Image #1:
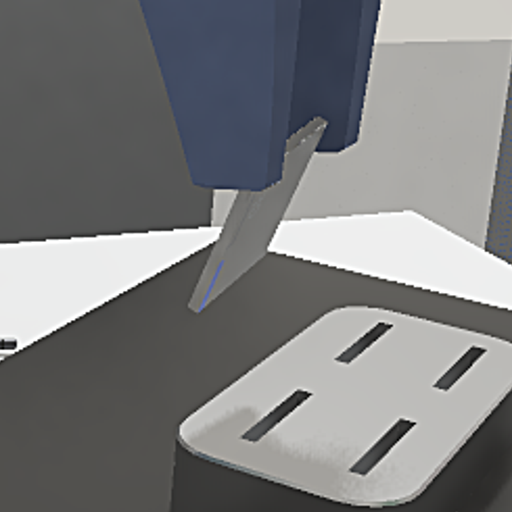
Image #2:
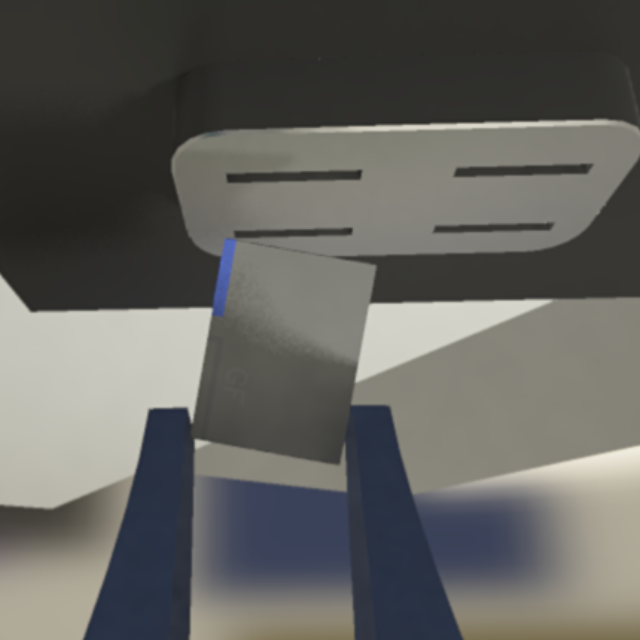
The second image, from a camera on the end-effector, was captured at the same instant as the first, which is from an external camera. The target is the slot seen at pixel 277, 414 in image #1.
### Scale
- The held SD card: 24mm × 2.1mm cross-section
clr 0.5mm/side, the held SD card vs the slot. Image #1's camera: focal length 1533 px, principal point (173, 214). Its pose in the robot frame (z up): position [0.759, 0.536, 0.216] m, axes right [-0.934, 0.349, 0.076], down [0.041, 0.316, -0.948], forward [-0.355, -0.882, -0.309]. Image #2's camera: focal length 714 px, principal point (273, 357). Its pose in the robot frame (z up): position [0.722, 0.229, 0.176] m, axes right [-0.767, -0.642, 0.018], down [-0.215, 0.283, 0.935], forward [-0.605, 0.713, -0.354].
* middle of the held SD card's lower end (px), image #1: (227, 280)
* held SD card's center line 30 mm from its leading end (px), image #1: (285, 153)
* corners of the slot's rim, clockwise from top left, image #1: (239, 437), (298, 389), (313, 393), (255, 442)
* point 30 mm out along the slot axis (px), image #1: (294, 257)
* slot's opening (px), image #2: (294, 176)
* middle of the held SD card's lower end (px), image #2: (300, 251)
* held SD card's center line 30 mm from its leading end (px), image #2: (266, 438)
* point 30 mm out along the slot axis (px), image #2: (298, 325)
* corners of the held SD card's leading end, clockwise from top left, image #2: (224, 237), (376, 264), (375, 265), (226, 239)
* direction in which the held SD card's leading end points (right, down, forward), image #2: [0.18, -0.98, -0.03]
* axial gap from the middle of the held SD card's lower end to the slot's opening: 22.6 mm
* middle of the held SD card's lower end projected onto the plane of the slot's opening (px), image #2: (296, 133)
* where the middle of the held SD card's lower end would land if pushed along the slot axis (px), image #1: (216, 396)

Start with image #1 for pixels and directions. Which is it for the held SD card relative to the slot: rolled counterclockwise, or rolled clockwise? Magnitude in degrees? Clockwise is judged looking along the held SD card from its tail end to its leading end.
clockwise, 1 degree

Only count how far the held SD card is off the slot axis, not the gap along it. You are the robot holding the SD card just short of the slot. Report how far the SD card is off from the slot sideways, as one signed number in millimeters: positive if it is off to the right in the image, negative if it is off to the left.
-11.3 mm

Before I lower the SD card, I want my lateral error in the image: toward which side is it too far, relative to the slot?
The left.

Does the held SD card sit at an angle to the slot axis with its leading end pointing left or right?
left

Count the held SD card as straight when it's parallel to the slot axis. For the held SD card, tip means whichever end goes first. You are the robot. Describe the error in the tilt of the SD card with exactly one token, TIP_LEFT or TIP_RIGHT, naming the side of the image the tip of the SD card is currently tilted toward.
TIP_LEFT

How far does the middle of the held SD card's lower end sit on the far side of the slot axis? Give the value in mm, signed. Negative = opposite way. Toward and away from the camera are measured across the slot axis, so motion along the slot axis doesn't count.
5.2

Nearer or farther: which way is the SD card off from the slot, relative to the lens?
Farther

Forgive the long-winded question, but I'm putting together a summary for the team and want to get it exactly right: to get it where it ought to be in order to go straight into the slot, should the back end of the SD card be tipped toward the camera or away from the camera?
Away

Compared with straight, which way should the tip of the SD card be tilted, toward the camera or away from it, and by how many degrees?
Toward the camera, 20°
